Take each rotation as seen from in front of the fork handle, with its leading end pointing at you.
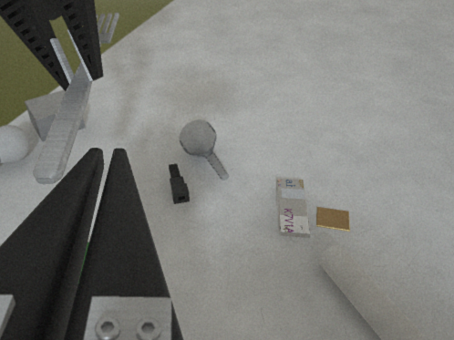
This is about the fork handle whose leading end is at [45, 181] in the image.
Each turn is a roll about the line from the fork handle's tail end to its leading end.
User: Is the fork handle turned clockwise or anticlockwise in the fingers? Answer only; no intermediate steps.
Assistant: Clockwise
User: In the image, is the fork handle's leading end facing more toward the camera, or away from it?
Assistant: Toward
